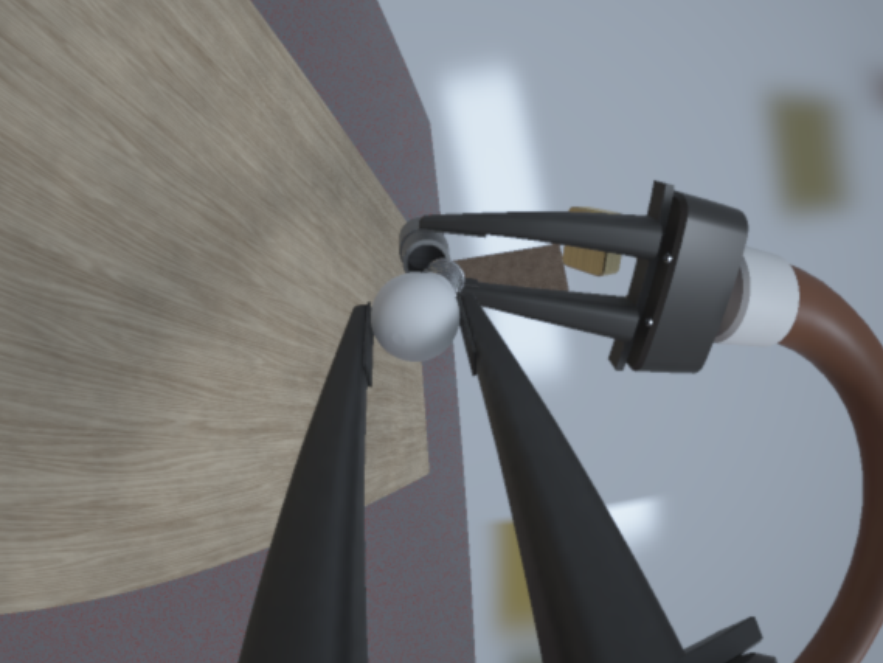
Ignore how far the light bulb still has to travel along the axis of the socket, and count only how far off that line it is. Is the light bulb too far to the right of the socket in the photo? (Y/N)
Y

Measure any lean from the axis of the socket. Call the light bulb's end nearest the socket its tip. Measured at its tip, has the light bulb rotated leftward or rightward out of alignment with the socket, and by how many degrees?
Rightward, 22.6°

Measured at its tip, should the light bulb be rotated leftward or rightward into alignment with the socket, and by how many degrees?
Leftward, 22.6°

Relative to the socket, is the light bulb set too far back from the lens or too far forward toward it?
Too far back from the lens, 3 mm.
